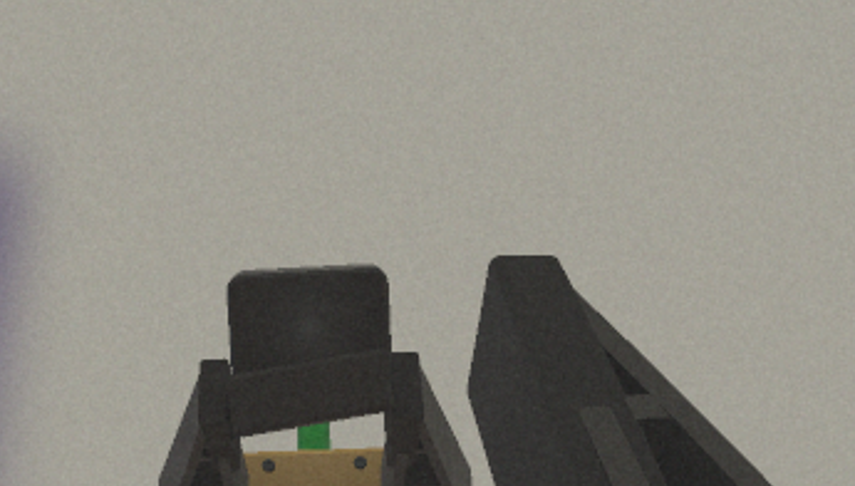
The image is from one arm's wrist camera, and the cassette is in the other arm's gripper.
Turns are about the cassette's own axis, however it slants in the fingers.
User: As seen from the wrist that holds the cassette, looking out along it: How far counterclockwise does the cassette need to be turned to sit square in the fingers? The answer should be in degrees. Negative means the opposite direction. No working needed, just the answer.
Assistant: +8

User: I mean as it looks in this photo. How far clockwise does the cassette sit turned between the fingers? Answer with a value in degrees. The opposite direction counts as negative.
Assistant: -8

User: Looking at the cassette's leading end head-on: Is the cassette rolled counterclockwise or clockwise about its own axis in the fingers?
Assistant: counterclockwise
